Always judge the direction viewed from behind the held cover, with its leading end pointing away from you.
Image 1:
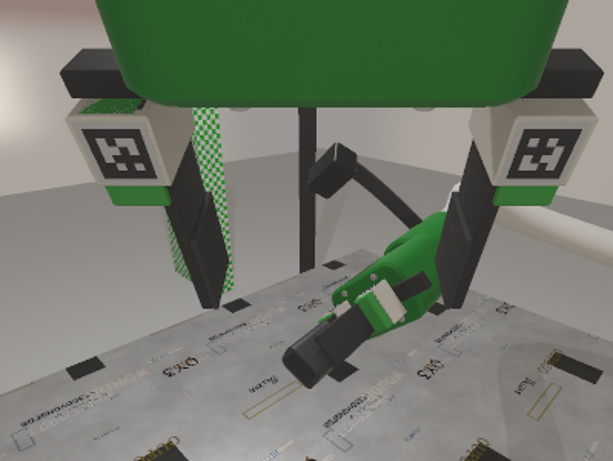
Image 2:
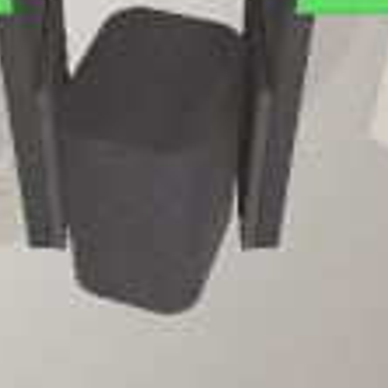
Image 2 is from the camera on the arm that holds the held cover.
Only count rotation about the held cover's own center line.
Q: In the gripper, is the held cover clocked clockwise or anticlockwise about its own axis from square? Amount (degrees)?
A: Clockwise, 19°
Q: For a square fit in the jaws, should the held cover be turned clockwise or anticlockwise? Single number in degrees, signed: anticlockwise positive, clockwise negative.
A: 19
